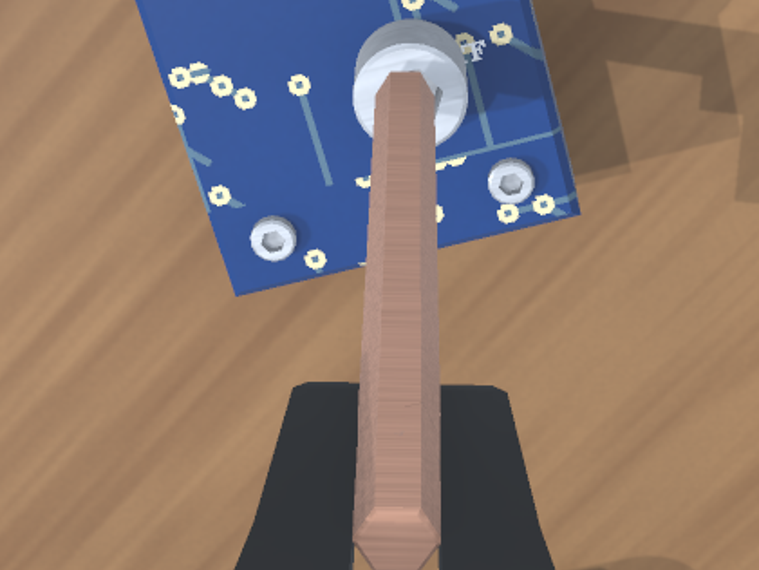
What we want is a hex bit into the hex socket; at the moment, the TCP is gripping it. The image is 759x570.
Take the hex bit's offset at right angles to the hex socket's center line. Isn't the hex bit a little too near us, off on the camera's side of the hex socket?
Yes
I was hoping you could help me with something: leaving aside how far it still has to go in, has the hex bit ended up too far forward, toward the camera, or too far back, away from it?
forward
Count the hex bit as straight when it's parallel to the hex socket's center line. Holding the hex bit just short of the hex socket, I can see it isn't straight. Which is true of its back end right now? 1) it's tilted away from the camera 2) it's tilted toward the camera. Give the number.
1
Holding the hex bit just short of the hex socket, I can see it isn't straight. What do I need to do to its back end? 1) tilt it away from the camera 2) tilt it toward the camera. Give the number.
2
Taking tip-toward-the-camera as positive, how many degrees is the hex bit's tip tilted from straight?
2 degrees
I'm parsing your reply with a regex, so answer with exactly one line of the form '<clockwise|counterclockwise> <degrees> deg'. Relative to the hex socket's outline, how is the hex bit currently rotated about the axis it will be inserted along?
clockwise 16 deg
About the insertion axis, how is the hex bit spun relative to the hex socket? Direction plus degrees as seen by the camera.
CW 16°
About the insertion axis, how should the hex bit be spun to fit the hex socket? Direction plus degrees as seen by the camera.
CCW 16°
